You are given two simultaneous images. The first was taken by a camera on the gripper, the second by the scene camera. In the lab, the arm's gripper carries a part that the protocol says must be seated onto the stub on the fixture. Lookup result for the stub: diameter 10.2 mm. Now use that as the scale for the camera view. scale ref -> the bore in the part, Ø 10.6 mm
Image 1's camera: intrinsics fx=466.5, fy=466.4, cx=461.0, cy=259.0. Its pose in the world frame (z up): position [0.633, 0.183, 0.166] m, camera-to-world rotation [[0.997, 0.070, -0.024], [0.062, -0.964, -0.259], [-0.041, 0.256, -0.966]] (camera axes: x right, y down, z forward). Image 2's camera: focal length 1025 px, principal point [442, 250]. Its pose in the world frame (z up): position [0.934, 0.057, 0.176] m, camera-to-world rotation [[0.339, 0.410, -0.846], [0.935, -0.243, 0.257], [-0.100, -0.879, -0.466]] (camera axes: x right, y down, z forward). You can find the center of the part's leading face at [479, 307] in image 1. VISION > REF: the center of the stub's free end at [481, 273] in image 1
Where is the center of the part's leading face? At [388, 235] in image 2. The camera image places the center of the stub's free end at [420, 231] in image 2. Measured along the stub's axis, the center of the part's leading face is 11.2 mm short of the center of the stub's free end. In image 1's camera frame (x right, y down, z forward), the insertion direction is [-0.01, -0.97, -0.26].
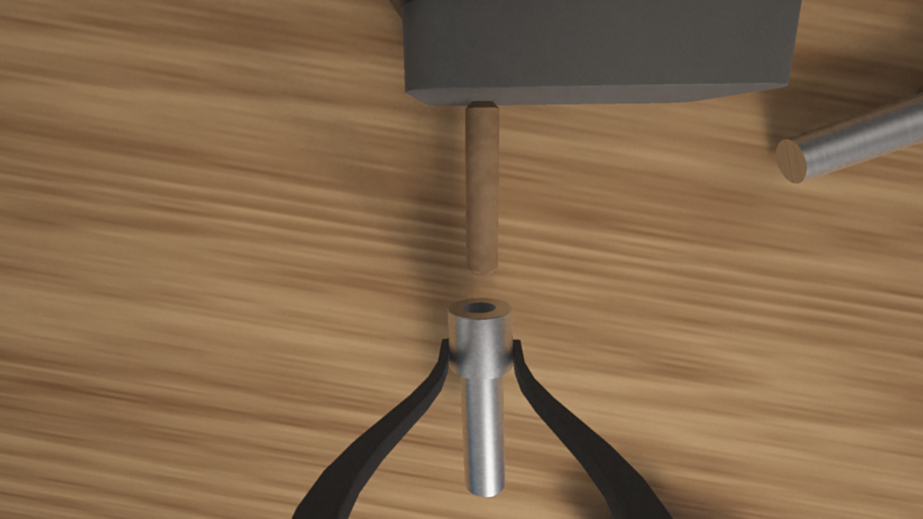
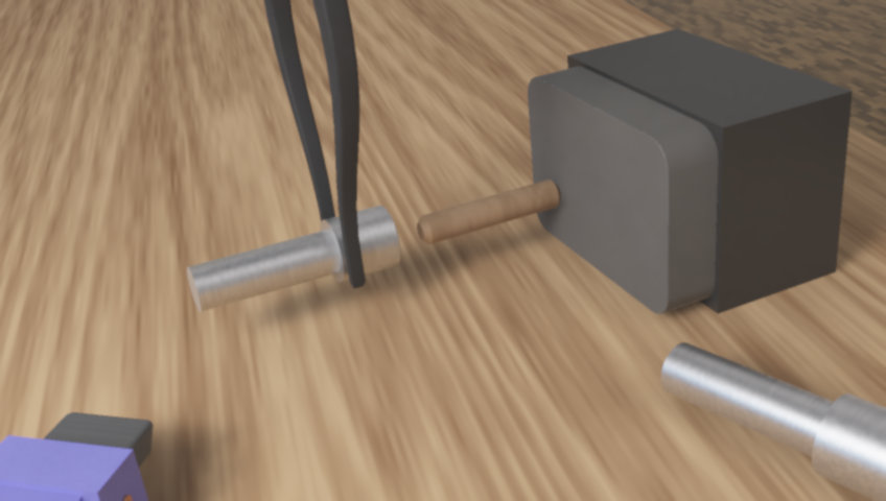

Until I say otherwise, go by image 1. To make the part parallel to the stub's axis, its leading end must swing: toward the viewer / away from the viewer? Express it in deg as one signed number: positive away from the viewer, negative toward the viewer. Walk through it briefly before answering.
Leading end at [479, 307]
50 mm back along its center line: [483, 443]
If it were straight, that would be at [479, 440]
The difference has a component of 2.4 px toward the viewer
At about 1.8 px/mm, that's 2.4 / 1.8 = 1.3 mm
Its back end leans asin(1.3 / 50) = 1° that way, so its leading end points away from the viewer
Answer: -1
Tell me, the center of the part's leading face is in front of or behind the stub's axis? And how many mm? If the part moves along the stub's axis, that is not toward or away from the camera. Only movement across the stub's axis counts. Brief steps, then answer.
Image 1: leading end at [479, 307], stub at [481, 273]
Image 2: leading end at [388, 235], stub at [420, 231]
Let g be the gap along the axis, d the offset away from image 1's camera, and s the offset to the right in image 1
s ≈ -0.7 mm
In image 1 it looks 11.2 mm out along the axis: 0.96 g - 0.28 d = 11.2
In image 2 it looks -1.7 mm across the axis (down is positive): 0.88 d + 0.47 s = -1.7
Solving: g = 11.2 mm, d = -1.6 mm
Answer: in front, 1.6 mm
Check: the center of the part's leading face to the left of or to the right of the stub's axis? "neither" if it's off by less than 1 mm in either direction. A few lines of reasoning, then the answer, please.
Leading end at [479, 307], stub at [481, 273]
Gap along the axis ≈ 11.2 mm
Pushed straight on, it lands at [479, 274]
Its miss has a component of 2.3 px to the left
Scale that way ≈ 3.12 px/mm
Offset = 2.3 / 3.12 = 0.7 mm
Answer: neither
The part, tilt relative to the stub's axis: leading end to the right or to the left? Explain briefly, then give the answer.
Leading end at [479, 307]
50 mm back along its center line: [483, 443]
If it were straight, that would be at [479, 440]
The difference has a component of 4.1 px to the right
At about 2.85 px/mm, that's 4.1 / 2.85 = 1.4 mm
Its back end leans asin(1.4 / 50) = 2° that way, so its leading end points to the left
Answer: left
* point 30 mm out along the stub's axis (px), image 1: [481, 358]
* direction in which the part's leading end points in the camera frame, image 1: [-0.04, -0.97, -0.23]
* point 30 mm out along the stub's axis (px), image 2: [336, 255]
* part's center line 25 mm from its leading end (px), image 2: [317, 255]
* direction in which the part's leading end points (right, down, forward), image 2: [0.90, -0.26, 0.35]
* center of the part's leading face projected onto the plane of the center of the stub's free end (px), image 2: [419, 226]
